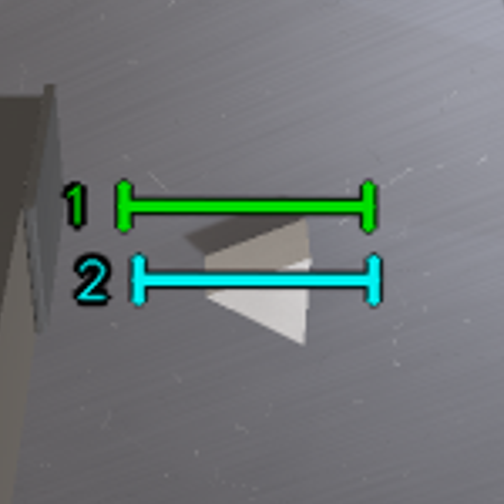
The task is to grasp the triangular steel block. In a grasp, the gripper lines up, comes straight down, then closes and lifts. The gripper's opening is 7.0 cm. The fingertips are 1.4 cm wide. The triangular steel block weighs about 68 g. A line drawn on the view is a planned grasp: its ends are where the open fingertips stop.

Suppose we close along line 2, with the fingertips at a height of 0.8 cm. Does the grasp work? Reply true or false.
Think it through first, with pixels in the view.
Open fingertips: (138, 279) and (373, 280)
Way in: clear.
The fingers overlap it by 0.9 cm from their tips.
Width at the pads: 2.8 cm
Once gripped, the pads press on it head-on.
Weight: about 68 g
Center of mass: (271, 280), 0.4 cm horizontally from the middle of where it's gripped
The pads can hold that.
Answer: true
